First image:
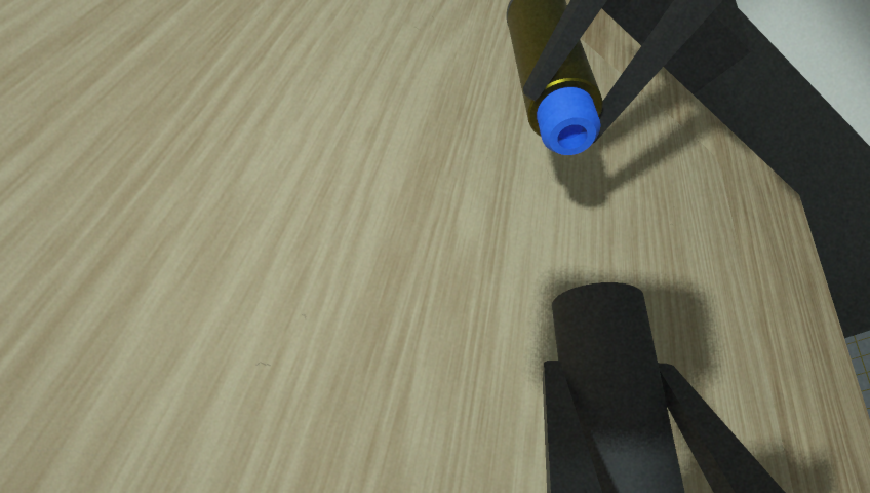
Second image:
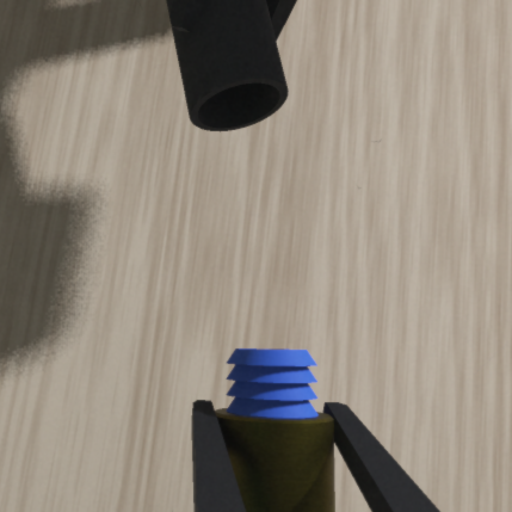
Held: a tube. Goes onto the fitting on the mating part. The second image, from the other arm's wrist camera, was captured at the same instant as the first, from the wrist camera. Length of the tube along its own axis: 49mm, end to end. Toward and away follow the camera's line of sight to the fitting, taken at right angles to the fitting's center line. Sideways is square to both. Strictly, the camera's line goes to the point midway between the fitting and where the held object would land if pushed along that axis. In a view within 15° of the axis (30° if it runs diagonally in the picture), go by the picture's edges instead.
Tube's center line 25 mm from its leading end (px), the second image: (217, 11)
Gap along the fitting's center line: 53 mm
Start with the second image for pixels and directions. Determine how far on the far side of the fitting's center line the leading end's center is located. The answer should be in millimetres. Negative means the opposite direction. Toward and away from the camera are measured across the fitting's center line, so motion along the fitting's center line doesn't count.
7
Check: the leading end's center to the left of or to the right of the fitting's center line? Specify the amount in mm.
Left, 6 mm
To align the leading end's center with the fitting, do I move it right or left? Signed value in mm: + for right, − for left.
6
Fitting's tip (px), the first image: (572, 136)
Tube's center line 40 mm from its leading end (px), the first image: (625, 477)
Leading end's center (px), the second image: (238, 106)
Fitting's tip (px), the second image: (270, 349)
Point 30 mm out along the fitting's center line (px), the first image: (593, 207)
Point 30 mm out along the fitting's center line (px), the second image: (269, 201)
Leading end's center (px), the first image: (596, 300)
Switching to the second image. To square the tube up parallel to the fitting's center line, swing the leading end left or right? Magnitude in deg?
Left, 11°
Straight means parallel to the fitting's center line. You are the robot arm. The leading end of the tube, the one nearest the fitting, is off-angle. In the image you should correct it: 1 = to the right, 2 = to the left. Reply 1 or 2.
2
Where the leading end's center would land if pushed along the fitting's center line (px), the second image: (239, 348)
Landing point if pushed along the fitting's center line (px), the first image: (560, 160)
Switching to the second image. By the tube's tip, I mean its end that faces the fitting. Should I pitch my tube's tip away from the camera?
Yes.
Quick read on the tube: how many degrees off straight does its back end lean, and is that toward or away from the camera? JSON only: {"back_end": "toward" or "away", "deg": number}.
{"back_end": "away", "deg": 8}
